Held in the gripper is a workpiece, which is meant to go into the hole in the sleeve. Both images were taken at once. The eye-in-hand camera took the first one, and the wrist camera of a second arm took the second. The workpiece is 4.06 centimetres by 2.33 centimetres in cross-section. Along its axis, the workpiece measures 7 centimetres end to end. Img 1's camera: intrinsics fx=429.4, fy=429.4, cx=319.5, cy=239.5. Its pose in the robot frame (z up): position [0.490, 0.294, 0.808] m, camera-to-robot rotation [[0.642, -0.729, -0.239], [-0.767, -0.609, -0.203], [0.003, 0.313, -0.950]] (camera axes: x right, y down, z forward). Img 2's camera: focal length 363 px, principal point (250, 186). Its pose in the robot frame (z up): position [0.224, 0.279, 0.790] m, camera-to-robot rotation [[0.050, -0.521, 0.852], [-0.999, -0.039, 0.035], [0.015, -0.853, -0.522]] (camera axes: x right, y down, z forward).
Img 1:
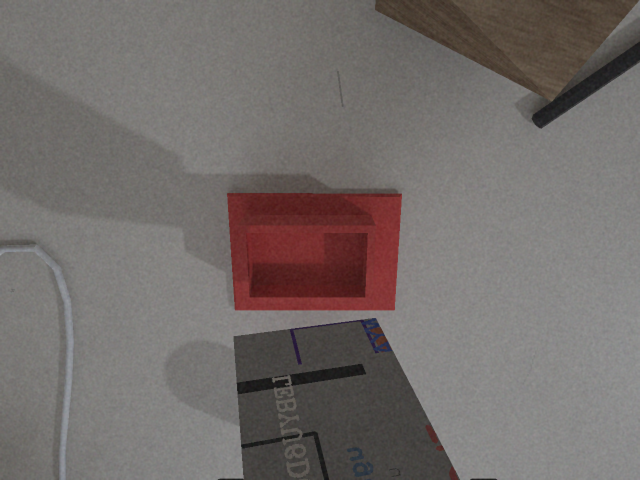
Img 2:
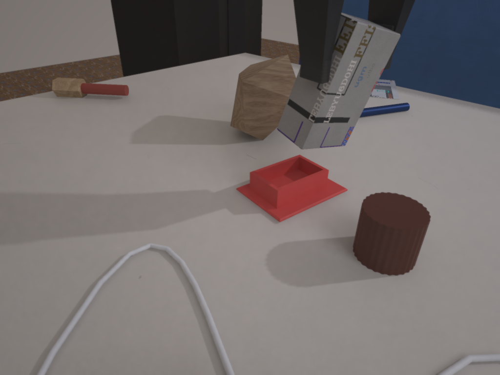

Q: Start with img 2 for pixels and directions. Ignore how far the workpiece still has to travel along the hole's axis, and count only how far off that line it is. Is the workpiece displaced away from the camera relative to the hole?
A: No
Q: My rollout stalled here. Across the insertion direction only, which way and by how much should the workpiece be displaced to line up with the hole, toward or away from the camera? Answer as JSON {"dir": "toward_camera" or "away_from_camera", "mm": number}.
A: {"dir": "away_from_camera", "mm": 11}
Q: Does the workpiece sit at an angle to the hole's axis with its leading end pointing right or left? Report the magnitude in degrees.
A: 16.6° left
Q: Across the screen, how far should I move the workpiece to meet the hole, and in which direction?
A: 12 mm to the left
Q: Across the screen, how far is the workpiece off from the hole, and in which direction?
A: 12 mm to the right
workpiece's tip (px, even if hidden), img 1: (306, 356)
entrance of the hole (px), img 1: (307, 266)
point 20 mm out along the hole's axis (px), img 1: (305, 290)
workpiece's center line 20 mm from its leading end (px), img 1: (321, 411)
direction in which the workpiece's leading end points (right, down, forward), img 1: [-0.22, -0.48, 0.85]
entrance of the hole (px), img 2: (289, 171)
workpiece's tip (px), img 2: (311, 138)
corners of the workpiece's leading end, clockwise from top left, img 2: (277, 130), (319, 128), (343, 146), (301, 149)
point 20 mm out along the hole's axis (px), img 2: (291, 144)
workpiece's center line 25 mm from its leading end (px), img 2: (328, 100)
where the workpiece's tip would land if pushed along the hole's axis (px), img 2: (306, 180)
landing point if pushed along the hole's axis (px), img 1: (308, 308)
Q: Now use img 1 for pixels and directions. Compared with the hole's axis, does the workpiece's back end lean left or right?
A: right
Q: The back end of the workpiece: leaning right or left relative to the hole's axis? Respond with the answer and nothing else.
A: right
